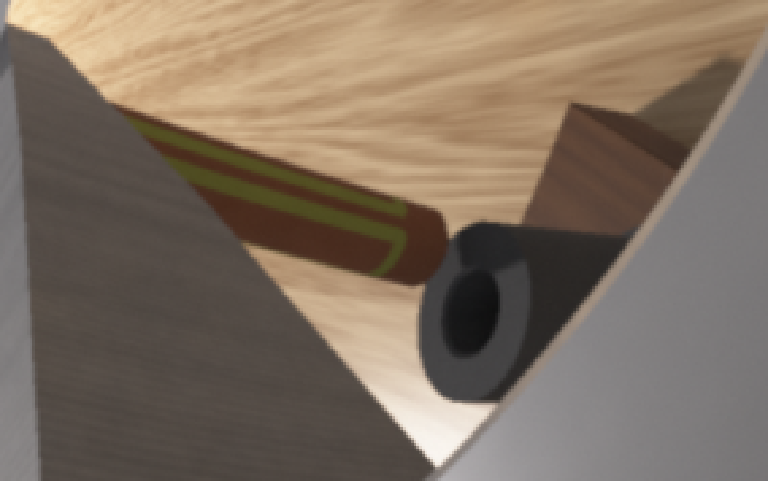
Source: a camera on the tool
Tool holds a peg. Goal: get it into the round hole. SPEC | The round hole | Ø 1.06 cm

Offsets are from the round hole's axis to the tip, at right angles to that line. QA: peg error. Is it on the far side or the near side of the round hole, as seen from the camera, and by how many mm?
Far side, 6.7 mm
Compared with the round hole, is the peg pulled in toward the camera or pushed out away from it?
Pushed out
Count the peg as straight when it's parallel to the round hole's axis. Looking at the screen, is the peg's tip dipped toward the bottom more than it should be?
Yes
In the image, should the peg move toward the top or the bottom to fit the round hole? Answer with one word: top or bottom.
bottom
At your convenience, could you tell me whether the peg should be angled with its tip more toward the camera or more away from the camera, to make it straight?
Toward
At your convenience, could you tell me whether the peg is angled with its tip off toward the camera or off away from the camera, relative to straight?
Away
